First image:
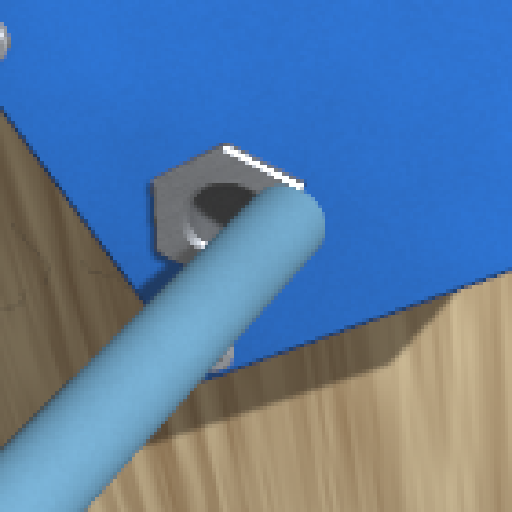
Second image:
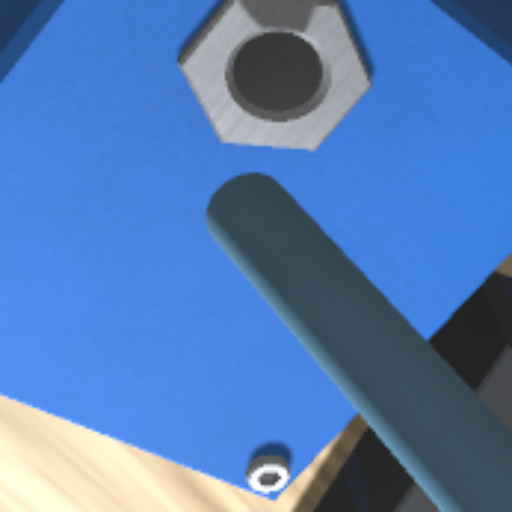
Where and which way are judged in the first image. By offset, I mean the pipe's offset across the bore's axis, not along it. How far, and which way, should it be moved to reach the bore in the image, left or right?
6.8 mm left

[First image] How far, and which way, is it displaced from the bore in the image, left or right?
6.8 mm right

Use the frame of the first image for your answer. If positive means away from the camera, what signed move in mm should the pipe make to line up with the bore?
+9.3 mm

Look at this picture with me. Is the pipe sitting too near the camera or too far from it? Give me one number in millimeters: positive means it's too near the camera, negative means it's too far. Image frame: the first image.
+9.3 mm

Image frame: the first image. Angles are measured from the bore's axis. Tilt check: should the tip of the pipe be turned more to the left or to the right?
left

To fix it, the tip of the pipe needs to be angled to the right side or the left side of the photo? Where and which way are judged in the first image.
It needs to be angled to the left side.
